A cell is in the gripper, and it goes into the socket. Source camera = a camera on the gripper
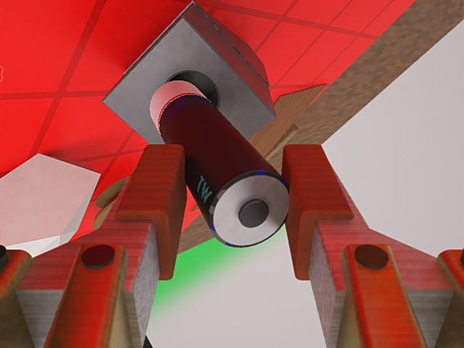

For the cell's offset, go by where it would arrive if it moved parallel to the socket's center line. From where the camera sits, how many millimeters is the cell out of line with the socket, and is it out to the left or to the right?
3 mm, to the left
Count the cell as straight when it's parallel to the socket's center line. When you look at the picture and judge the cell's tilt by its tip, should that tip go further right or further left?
The tip should go further right.
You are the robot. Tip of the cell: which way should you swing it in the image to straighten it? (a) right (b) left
a
